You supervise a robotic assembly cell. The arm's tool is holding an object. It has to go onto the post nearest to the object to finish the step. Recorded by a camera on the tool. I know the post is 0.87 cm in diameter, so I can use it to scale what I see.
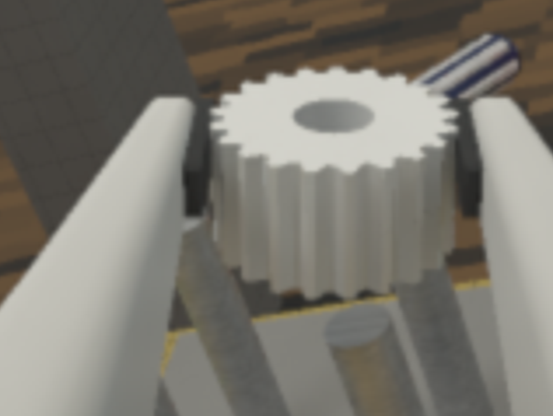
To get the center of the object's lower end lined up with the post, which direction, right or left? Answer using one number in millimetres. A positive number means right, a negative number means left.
-1.1

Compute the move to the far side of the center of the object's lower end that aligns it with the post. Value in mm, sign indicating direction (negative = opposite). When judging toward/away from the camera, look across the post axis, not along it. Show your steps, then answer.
Leading end at (333,235), post at (357,324)
Gap along the axis ≈ 12.6 mm
Pushed straight on, it lands at (363,316)
Its miss has a component of 5.1 px to the far side
Scale that way ≈ 4.56 px/mm
Offset = 5.1 / 4.56 = 1.1 mm
Answer: -1.1

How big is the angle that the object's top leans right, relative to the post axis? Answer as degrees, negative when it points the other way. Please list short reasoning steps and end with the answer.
Leading end at (333,235)
10 mm back along its center line: (333,161)
If it were straight, that would be at (308,166)
The difference has a component of 25.2 px right
At about 8.46 px/mm, that's 25.2 / 8.46 = 3.0 mm
Its top leans asin(3.0 / 10) = 17° that way, so its leading end points left
Answer: 17

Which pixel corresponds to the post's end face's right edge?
(389,312)

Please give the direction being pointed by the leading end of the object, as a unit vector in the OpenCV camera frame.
[0.00, 0.90, 0.43]

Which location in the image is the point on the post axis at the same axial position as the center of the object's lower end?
(327,243)
